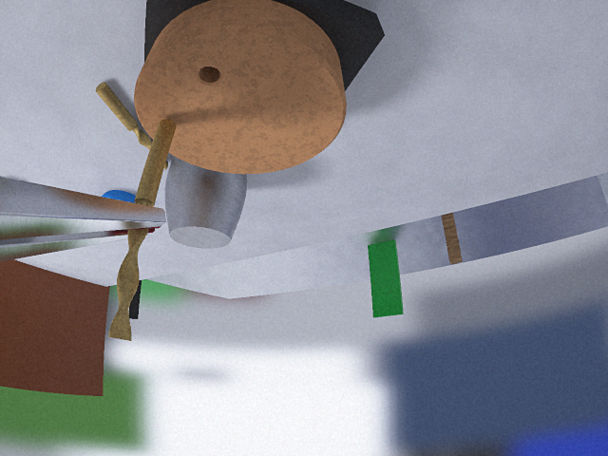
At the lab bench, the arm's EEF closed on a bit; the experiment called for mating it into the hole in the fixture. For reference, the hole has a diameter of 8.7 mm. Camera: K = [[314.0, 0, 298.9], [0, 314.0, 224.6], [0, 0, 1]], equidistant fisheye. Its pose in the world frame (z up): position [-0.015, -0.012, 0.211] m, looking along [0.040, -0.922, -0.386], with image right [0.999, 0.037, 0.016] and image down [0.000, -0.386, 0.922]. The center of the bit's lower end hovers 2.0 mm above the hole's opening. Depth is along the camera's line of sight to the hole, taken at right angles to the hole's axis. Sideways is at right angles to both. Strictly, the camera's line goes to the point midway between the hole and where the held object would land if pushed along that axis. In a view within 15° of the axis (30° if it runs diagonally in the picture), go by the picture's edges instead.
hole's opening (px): (209, 76)
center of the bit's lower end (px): (168, 123)
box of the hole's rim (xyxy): [198, 67, 220, 83]
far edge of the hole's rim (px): (206, 83)
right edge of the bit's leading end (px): (174, 125)
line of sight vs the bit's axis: 50.8 degrees
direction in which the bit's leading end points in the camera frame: [0.02, -0.91, 0.42]
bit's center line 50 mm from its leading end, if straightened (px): (145, 223)
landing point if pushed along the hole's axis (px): (168, 120)
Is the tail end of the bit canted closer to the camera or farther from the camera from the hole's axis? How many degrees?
closer, 0.9 degrees
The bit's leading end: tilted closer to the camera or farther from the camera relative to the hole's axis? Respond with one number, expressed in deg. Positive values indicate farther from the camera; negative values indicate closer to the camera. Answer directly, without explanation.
0.9
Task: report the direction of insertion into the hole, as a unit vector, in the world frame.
[0.00, 0.00, -1.00]
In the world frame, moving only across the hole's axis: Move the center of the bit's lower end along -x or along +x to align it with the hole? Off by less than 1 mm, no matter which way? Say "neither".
+x
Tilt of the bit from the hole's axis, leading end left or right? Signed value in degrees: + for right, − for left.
2.6
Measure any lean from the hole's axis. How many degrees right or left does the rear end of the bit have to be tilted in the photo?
2.6° right.
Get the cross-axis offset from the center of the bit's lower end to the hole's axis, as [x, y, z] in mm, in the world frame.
[24.5, 25.1, 0.0]
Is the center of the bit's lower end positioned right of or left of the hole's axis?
left
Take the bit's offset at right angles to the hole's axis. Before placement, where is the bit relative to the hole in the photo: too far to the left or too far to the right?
It's too far to the left.
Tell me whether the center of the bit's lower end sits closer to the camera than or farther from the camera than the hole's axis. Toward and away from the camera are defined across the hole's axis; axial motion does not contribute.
farther
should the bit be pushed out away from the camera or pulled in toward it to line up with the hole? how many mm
pulled in toward the camera, 33.1 mm
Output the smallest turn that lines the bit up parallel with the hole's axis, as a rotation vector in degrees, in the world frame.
[2, 2, 0]
